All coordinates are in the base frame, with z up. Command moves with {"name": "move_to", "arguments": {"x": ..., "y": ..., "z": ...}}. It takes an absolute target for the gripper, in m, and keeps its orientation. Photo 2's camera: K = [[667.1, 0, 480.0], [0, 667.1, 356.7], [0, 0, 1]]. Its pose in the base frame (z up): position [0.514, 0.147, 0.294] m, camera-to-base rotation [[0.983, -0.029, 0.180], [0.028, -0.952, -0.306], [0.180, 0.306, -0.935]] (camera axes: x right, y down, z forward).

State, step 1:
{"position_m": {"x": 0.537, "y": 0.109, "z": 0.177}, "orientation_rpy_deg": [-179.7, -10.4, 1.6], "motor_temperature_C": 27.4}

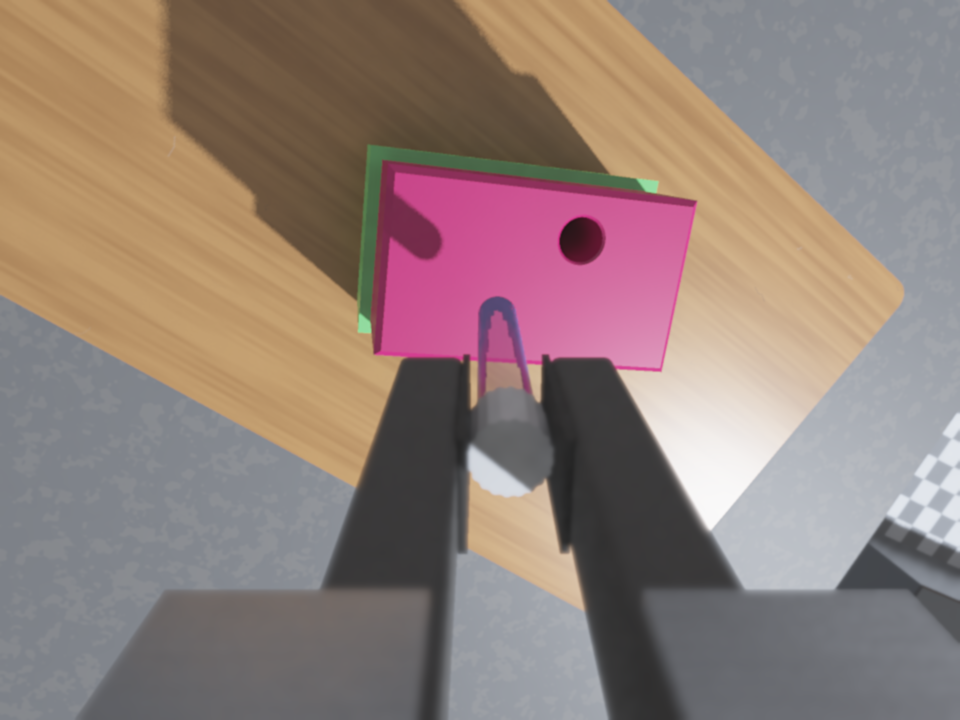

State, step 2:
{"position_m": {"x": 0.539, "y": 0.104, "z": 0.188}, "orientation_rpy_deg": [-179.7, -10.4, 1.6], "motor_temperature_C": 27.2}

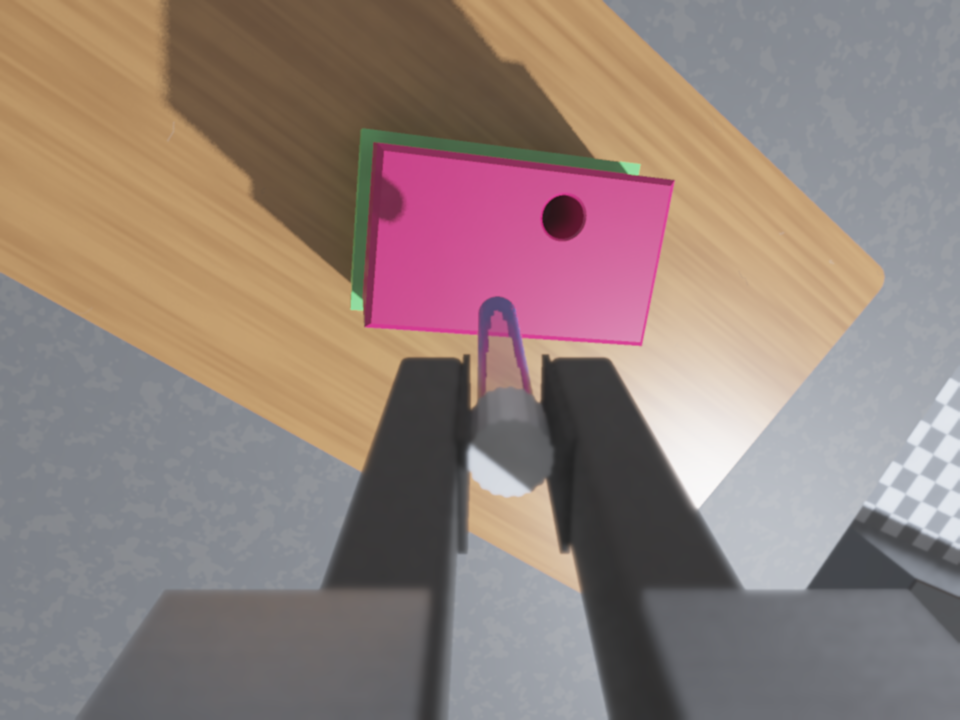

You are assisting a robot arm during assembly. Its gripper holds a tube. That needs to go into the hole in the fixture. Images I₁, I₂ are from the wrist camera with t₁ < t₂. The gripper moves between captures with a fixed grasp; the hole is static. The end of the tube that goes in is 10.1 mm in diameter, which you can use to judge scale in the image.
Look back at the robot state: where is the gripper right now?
{"x": 0.539, "y": 0.104, "z": 0.188}
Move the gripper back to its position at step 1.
{"name": "move_to", "arguments": {"x": 0.537, "y": 0.109, "z": 0.177}}
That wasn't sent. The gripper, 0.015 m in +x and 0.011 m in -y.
{"name": "move_to", "arguments": {"x": 0.554, "y": 0.093, "z": 0.188}}
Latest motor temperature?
27.2 C
